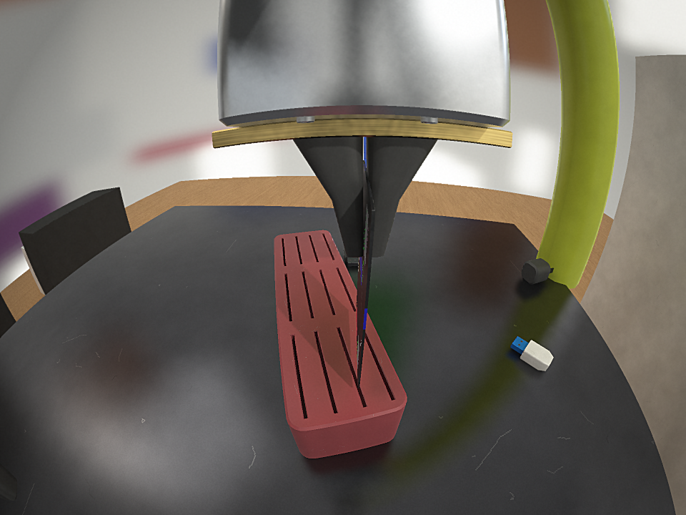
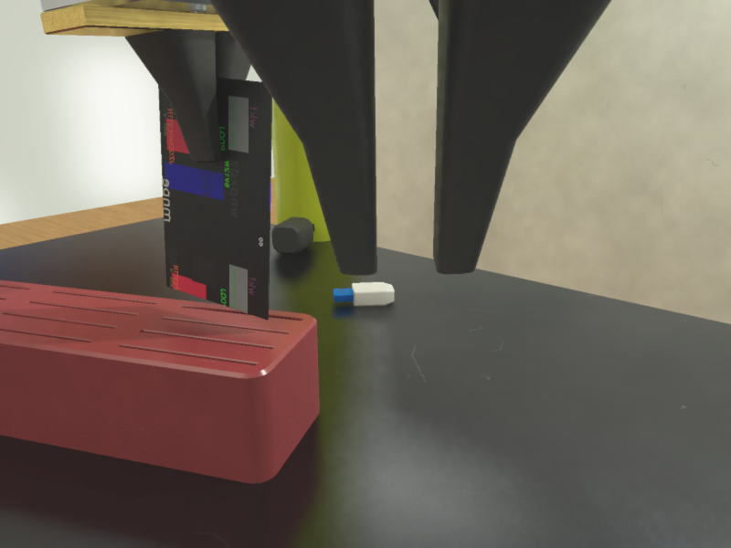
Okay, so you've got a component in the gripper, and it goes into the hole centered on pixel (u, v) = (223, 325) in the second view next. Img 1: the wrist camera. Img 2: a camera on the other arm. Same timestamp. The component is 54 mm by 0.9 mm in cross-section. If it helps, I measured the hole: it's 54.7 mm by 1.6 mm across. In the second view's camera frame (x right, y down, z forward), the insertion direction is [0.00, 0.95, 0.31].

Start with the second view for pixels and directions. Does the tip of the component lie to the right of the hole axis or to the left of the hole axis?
left
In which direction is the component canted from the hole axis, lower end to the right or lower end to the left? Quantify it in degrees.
left, 3.6 deg
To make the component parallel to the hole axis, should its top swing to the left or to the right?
left
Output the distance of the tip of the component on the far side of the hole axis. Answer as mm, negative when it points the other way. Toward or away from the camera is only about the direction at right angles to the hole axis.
8.0
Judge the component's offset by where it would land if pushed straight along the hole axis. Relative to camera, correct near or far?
Near
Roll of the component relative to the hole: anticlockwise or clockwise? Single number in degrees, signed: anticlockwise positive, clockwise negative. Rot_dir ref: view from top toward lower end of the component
-14.6
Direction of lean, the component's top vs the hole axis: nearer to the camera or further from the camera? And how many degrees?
nearer, 2.3 deg
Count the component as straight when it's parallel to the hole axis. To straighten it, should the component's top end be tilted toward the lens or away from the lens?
Away from the lens, 2.3 degrees.
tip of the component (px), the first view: (357, 343)
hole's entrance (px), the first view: (350, 362)
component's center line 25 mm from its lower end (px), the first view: (359, 310)
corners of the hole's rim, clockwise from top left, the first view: (337, 328), (340, 328), (366, 404), (363, 405)
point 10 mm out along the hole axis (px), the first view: (350, 350)
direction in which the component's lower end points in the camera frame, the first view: [-0.02, 0.83, 0.55]
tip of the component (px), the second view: (215, 302)
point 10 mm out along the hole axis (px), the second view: (221, 301)
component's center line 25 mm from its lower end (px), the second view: (214, 242)
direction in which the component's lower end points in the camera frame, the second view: [-0.07, 0.94, 0.33]
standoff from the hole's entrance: 6.8 mm
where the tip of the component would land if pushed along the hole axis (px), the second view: (216, 318)
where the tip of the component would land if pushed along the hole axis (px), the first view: (357, 352)
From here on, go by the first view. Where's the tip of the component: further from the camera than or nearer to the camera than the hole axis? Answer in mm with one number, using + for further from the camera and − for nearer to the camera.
7.5
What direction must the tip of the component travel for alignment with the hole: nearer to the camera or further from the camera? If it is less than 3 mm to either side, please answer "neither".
nearer
